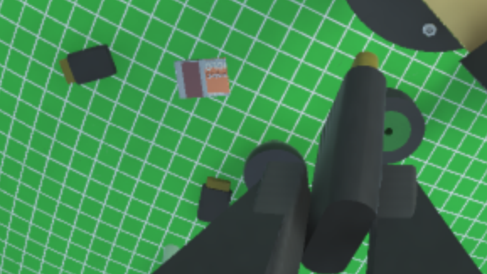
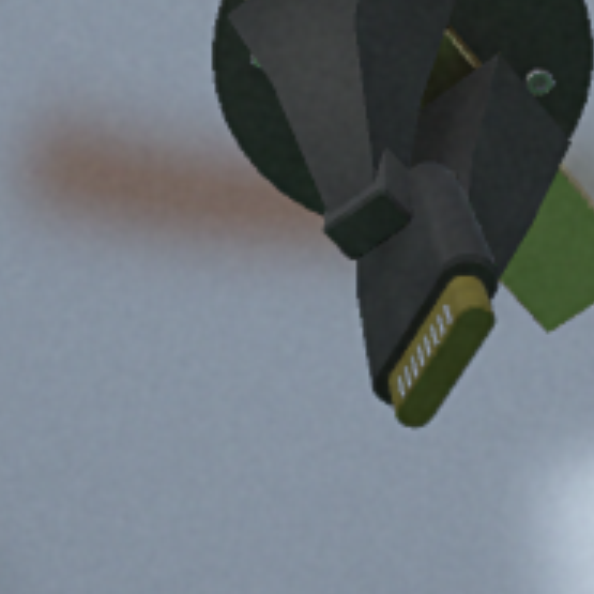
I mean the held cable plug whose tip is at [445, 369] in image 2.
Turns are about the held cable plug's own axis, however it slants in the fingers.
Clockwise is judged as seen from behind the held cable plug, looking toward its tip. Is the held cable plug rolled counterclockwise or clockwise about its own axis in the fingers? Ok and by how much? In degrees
clockwise, 22.2°
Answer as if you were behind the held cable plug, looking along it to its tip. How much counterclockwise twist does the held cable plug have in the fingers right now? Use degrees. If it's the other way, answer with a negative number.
-22.2
